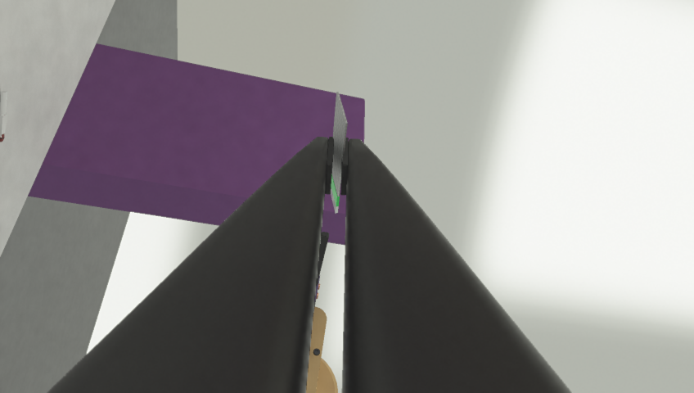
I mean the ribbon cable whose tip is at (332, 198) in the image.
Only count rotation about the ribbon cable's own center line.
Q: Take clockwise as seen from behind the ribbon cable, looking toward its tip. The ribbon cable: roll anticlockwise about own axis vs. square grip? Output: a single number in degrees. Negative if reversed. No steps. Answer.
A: 14.9
